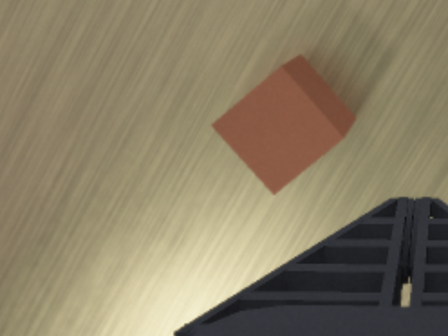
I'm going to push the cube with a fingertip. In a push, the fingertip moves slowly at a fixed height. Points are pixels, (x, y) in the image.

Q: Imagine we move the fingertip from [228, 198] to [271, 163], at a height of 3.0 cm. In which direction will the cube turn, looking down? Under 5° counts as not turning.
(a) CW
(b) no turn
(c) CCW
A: c

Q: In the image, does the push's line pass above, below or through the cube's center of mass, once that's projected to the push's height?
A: Below it

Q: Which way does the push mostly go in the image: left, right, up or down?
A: right
